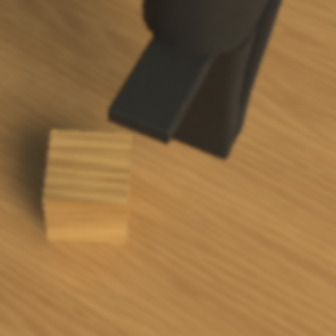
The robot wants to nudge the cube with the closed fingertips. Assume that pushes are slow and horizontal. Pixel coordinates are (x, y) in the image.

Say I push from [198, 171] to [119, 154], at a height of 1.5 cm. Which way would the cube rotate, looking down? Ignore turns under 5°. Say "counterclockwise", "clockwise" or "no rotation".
counterclockwise

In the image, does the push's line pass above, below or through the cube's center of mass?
Above it

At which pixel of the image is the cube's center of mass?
[89, 187]
